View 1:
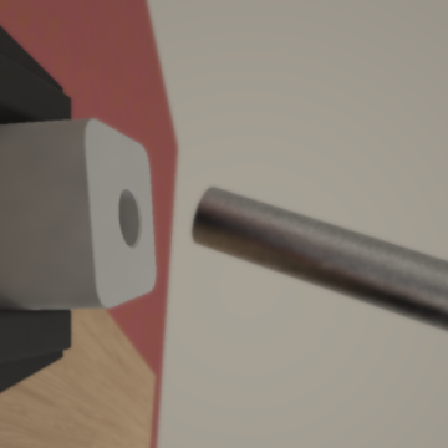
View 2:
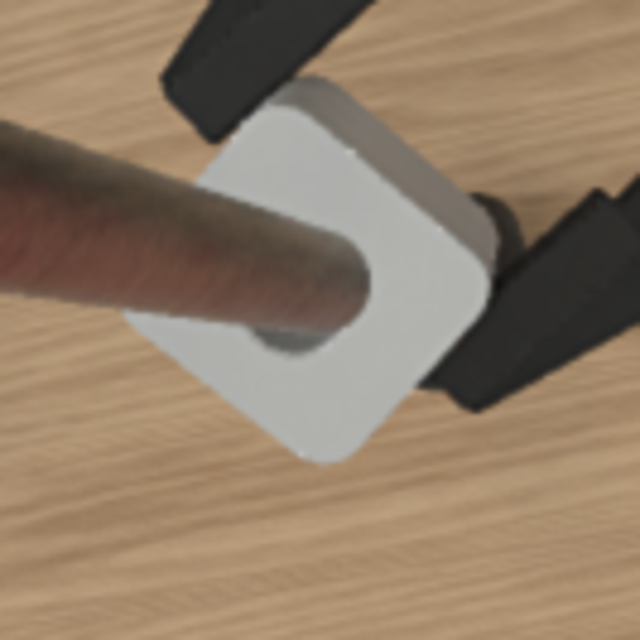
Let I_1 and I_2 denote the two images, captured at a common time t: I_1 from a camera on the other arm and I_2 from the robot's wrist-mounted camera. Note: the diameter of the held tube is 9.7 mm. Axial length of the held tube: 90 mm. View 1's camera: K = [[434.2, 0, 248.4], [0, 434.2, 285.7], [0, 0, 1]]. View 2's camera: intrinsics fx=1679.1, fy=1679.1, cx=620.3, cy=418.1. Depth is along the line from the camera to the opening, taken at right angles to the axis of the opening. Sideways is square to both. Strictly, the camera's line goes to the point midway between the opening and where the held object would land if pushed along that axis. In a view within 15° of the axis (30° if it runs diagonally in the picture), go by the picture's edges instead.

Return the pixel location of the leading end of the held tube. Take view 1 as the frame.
(205,215)
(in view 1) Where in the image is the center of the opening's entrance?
(131,217)
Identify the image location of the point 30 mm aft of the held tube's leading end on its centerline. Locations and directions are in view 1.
(387,276)
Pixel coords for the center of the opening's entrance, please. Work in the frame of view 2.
(293,305)
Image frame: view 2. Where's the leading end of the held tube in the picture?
(319,282)
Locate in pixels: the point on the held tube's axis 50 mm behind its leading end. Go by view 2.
(67,223)
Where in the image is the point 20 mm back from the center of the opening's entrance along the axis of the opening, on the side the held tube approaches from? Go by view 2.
(258,366)
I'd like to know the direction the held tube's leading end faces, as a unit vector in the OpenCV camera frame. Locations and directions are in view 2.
[0.13, -0.01, 0.99]
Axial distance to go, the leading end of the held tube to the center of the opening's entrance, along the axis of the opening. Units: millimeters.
15.8 mm
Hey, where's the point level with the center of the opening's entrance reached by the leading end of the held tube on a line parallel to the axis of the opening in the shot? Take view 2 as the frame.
(341,240)
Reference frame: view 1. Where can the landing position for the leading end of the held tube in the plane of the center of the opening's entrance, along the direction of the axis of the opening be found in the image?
(112,219)
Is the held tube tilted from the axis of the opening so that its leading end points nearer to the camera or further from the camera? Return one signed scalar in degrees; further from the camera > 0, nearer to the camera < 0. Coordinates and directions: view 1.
+9.5
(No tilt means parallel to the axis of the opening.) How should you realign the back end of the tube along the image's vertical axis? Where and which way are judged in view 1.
Tilt it up
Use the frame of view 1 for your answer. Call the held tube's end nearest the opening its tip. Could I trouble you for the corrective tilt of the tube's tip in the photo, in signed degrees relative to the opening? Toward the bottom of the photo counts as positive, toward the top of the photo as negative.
+19.4°
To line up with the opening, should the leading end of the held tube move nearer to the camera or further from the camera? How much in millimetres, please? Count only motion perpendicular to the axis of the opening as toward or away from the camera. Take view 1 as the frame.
Further, 8.5 mm
